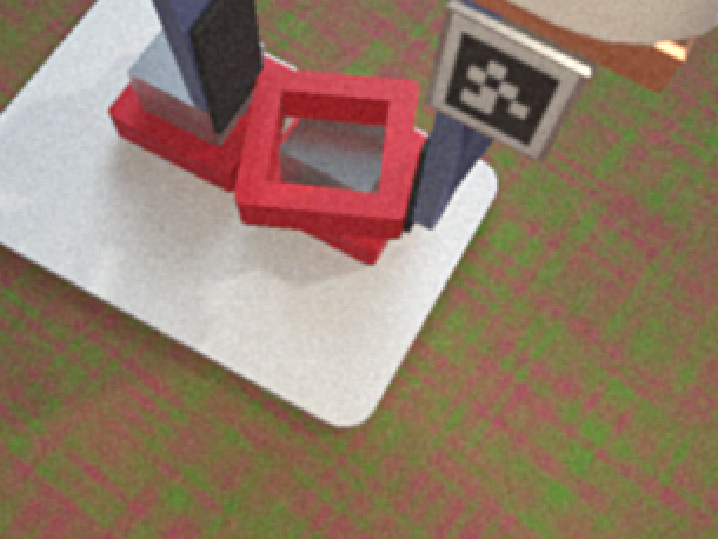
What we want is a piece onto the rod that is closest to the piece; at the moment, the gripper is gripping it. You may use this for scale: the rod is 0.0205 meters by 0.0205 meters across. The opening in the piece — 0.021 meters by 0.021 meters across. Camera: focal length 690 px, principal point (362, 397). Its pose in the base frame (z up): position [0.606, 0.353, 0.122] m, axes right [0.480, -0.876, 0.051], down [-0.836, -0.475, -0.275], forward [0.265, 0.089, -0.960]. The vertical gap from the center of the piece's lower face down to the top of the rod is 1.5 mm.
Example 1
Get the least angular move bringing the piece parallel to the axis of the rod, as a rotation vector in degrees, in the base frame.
[4, -1, 0]

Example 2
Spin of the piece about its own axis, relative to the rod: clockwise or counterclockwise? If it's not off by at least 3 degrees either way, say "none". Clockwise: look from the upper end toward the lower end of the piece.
Counterclockwise

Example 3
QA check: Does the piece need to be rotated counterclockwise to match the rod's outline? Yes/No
No

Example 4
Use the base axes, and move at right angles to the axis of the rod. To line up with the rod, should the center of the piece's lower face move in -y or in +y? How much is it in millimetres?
+y, 1.0 mm

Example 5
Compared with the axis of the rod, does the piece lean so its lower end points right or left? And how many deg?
Right, 3 degrees

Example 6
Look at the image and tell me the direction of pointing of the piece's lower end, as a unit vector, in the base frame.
[-0.01, -0.06, -1.00]

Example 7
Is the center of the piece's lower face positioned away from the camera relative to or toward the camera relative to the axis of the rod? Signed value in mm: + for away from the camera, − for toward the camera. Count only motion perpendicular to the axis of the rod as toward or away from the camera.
-8.4

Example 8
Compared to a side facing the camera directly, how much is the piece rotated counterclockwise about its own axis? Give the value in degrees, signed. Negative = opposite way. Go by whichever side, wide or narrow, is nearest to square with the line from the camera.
-10

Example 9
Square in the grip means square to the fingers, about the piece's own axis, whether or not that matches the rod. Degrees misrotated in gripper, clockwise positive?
-22°

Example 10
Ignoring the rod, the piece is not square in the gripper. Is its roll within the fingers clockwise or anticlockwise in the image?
Anticlockwise

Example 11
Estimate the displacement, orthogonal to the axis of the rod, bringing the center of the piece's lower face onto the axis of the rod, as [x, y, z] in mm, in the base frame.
[8.9, 1.0, 0.0]

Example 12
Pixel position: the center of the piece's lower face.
(330, 165)

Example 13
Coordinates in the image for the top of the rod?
(347, 134)

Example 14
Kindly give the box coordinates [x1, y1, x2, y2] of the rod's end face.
[278, 76, 415, 195]

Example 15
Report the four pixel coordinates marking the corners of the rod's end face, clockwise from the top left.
(328, 76), (415, 119), (367, 195), (278, 149)

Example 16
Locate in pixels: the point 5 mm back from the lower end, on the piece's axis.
(329, 148)

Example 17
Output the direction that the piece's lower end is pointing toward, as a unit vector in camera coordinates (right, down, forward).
[0.00, 0.31, 0.95]

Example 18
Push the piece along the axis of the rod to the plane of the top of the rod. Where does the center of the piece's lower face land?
(330, 169)

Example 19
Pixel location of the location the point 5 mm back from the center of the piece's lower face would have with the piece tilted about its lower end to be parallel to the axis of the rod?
(330, 149)

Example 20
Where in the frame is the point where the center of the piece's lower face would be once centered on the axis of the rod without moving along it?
(347, 129)
